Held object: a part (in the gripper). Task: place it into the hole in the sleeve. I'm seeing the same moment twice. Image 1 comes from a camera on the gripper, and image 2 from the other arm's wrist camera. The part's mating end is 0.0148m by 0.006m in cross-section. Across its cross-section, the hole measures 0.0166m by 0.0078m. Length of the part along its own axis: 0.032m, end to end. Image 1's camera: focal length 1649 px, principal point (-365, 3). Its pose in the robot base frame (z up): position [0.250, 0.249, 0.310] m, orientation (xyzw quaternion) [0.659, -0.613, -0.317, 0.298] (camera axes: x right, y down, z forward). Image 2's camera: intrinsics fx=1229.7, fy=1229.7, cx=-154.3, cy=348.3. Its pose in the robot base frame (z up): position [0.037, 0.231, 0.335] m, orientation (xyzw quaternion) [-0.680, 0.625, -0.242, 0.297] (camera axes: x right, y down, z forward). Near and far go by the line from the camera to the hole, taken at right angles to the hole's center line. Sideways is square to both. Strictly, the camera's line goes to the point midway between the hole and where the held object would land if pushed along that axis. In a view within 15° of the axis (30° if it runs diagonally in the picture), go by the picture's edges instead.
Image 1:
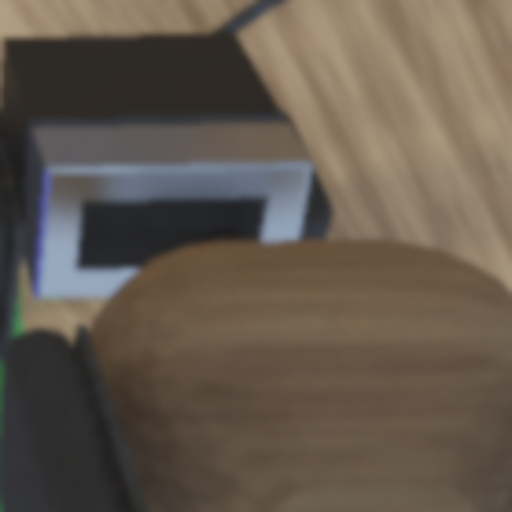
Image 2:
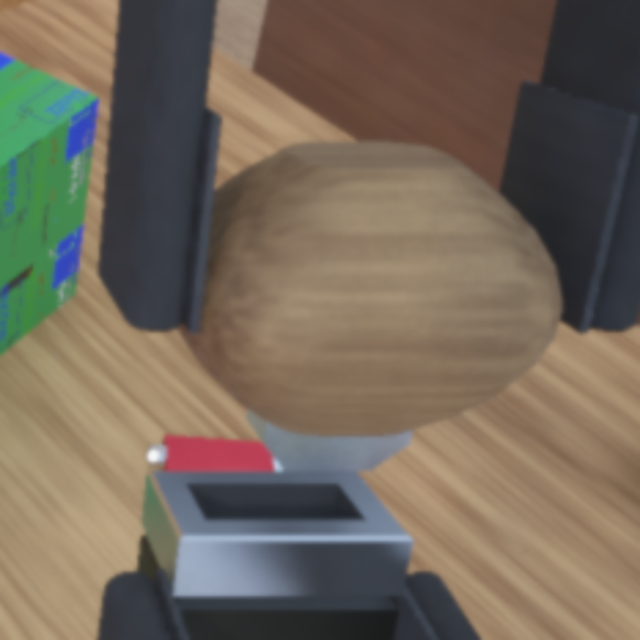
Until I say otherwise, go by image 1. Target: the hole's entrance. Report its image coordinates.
(170, 234)
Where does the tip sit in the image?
(234, 263)
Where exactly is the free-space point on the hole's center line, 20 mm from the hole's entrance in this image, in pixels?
(233, 384)
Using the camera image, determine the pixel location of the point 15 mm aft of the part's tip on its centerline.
(287, 378)
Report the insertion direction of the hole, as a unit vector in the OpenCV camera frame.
[0.03, -0.48, 0.88]
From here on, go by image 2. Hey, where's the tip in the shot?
(321, 462)
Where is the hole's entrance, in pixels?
(273, 501)
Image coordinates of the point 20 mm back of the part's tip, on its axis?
(350, 280)
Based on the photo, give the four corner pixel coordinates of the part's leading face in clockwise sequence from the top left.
(272, 454), (357, 454), (371, 470), (283, 470)
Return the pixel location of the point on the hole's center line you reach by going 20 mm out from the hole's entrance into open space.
(300, 324)
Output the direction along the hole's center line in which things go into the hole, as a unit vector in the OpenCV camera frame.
[0.00, 0.93, 0.38]
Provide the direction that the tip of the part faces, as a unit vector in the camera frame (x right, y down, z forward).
[0.00, 0.93, 0.38]
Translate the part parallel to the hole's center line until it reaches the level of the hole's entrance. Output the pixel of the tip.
(314, 500)
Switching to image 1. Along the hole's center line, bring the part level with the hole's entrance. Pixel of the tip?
(219, 232)
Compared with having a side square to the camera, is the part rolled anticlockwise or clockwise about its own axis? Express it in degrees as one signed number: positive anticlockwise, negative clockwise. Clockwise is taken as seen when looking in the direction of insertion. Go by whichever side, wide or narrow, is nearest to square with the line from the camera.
-26.0
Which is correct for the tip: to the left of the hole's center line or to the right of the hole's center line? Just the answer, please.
right
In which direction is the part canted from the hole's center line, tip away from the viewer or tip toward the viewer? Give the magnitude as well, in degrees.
0.0 degrees
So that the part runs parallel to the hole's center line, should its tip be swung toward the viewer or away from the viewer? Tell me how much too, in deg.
0.0 degrees
